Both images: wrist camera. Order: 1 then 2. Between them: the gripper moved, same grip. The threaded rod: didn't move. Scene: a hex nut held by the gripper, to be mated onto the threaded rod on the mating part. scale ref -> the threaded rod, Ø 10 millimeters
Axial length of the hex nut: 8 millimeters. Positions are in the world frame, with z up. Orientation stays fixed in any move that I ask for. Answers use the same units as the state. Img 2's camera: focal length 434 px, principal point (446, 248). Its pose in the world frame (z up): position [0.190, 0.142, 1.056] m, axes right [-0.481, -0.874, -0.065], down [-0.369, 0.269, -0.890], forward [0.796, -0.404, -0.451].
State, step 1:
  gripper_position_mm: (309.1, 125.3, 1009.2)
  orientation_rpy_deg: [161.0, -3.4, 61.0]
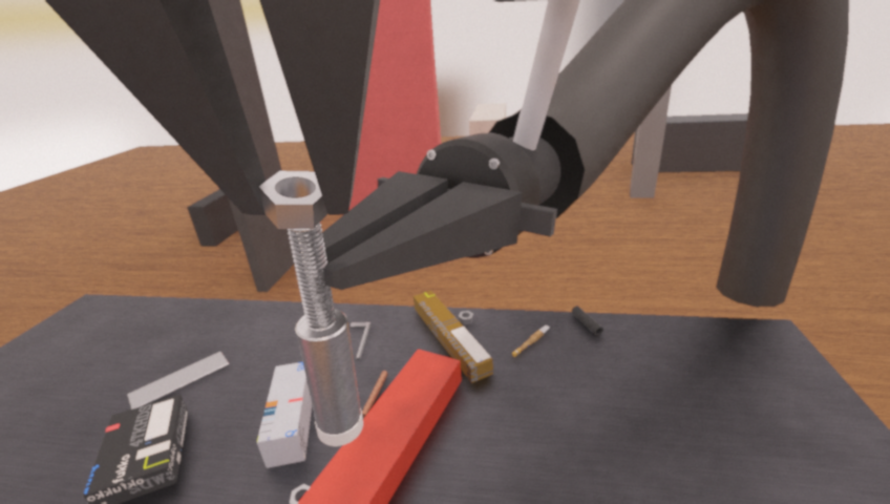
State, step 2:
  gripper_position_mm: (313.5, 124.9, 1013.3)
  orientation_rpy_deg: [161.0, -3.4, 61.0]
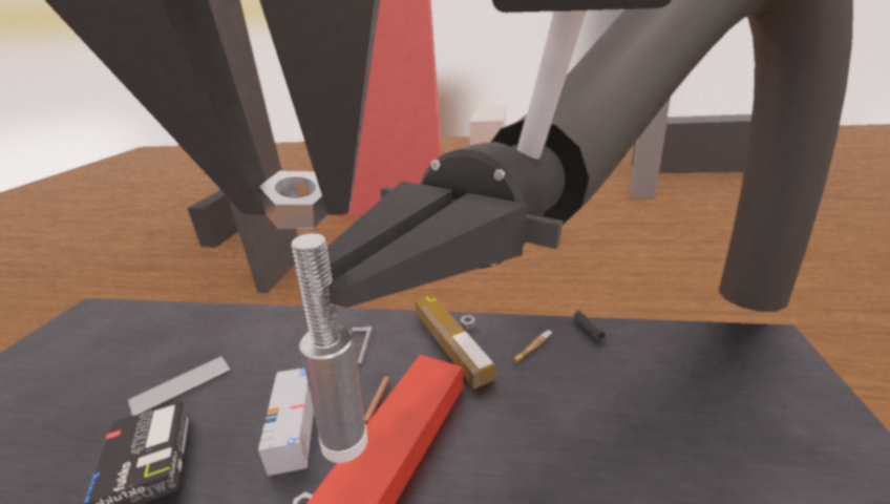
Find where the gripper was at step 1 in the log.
(309.1, 125.3, 1009.2)
